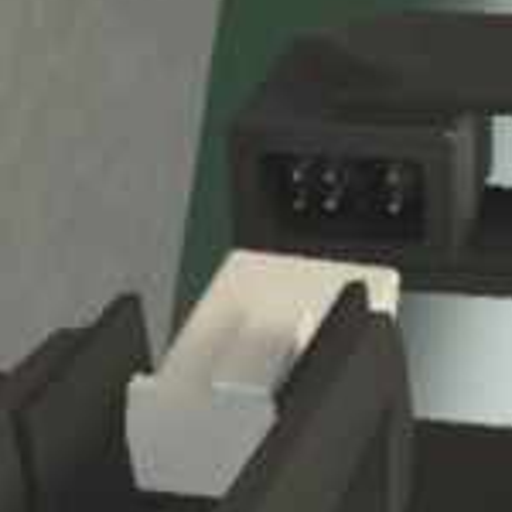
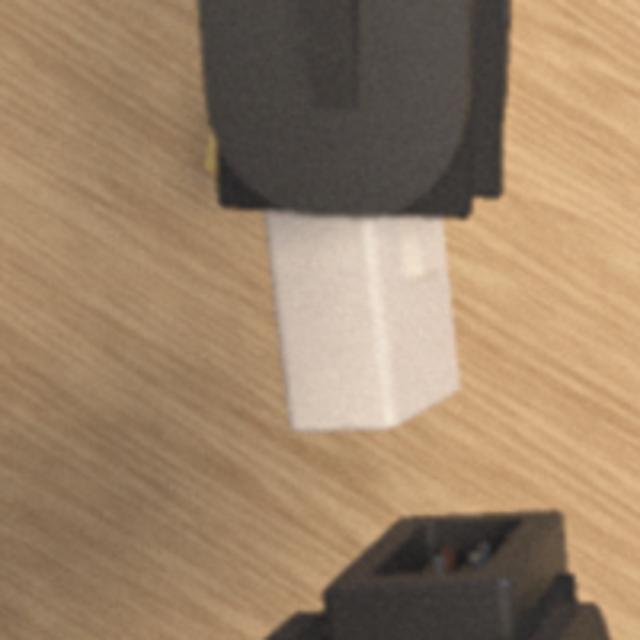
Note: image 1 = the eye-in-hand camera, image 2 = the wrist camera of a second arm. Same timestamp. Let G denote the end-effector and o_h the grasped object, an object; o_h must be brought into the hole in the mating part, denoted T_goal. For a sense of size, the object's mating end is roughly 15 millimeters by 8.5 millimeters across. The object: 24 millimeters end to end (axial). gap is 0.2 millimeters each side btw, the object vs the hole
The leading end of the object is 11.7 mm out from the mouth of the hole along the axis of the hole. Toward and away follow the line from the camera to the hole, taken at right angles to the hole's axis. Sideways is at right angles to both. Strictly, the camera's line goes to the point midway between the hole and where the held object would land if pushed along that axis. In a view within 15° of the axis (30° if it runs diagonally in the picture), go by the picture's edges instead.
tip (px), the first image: (311, 300)
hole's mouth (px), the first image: (342, 198)
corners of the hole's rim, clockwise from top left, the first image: (256, 152), (423, 158), (425, 243), (261, 237)
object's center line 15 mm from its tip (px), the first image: (267, 386)
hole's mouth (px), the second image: (450, 545)
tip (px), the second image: (379, 410)
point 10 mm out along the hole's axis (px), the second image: (439, 429)
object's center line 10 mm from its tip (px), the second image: (365, 290)
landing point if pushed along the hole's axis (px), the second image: (393, 547)
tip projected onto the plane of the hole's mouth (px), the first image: (341, 242)
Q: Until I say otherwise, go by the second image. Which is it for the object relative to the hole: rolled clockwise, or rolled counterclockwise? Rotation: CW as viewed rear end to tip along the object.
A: clockwise
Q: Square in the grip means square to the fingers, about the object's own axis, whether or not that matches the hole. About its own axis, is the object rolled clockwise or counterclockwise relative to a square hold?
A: clockwise
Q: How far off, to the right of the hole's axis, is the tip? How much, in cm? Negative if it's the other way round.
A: -0.4
